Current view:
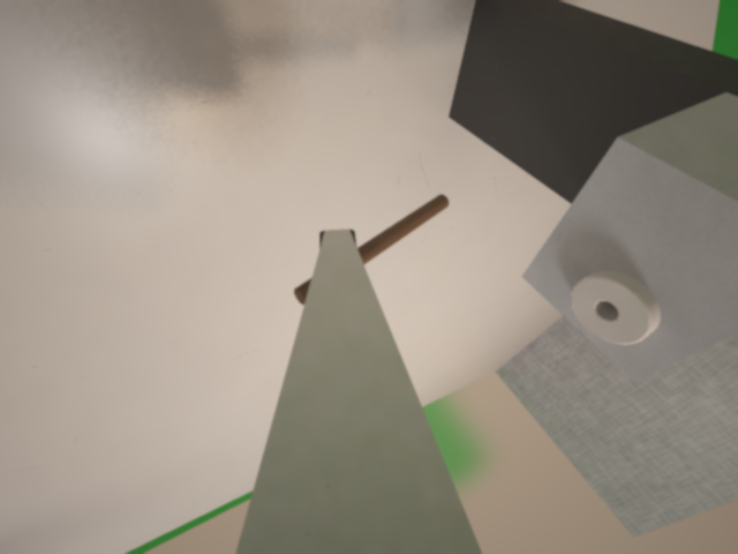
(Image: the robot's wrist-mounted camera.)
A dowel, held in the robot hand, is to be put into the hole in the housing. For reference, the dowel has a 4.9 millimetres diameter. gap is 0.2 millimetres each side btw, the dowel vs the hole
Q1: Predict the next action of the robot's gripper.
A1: Tilt the dowel's tail end 11 deg toward the top of the picture and 8 deg away from the viewer, pivoting on its tip. Move the dowel 47.5 mm toward the bottom of the picture and 23.6 mm toward the viewer. Then slide it straight in.

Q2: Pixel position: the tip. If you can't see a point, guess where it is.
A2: (443, 200)

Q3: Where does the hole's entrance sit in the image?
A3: (606, 311)

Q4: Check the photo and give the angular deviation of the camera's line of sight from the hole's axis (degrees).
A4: 42

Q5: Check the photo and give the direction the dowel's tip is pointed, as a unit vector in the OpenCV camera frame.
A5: [0.71, -0.52, 0.48]

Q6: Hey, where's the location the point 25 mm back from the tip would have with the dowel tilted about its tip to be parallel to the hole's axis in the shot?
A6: (377, 227)

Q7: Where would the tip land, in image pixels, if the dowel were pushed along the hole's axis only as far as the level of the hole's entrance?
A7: (461, 193)
